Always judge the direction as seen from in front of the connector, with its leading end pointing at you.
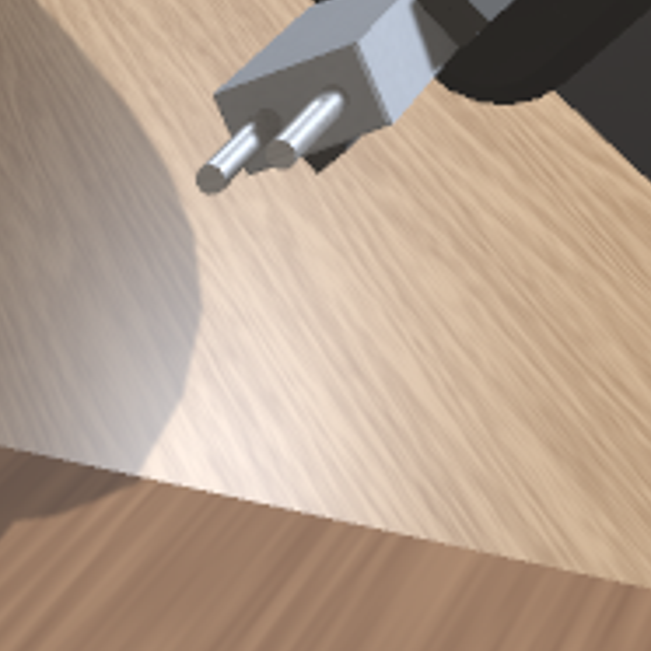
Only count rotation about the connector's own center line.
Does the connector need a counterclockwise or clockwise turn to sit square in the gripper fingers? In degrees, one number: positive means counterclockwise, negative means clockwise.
20
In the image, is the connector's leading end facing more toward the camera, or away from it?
toward
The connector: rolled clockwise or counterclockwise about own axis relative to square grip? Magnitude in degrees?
clockwise, 20°
